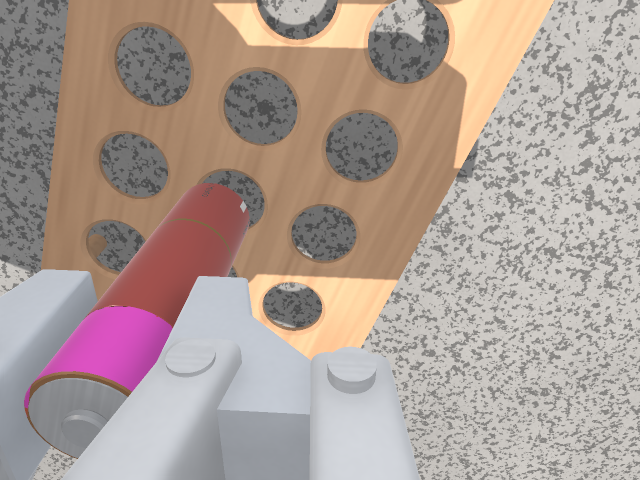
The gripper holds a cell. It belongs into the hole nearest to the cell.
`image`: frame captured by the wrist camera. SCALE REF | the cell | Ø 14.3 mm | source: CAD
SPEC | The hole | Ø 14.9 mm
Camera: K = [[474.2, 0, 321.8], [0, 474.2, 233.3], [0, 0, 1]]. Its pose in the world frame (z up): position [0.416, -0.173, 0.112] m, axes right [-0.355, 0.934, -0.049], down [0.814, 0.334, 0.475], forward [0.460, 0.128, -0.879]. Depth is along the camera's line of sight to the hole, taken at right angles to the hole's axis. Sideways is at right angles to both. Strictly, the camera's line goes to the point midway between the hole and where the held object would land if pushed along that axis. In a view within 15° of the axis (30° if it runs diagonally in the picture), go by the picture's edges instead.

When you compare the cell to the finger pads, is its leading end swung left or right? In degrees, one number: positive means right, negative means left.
1
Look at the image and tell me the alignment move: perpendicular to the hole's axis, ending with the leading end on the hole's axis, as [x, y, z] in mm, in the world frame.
[1.9, 1.4, 0.0]
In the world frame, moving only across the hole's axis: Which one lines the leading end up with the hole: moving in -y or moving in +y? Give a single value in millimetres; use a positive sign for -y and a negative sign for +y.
-1.4
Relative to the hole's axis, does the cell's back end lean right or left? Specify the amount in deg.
left, 1°
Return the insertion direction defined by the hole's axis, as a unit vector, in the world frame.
[0.00, 0.00, -1.00]
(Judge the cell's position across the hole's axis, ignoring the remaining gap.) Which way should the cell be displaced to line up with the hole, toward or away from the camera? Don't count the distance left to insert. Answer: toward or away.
away
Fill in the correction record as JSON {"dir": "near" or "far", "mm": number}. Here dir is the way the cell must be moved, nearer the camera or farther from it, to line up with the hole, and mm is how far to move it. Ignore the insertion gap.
{"dir": "far", "mm": 1.6}
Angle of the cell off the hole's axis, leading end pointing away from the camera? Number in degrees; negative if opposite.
-1
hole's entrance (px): (230, 204)
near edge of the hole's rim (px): (245, 177)
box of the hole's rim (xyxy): [196, 172, 263, 233]
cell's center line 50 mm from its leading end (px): (89, 423)
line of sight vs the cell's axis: 31°
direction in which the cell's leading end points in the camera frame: [0.06, -0.48, 0.88]
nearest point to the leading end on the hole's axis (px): (218, 225)
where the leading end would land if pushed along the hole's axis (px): (226, 194)
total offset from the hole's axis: 2.4 mm
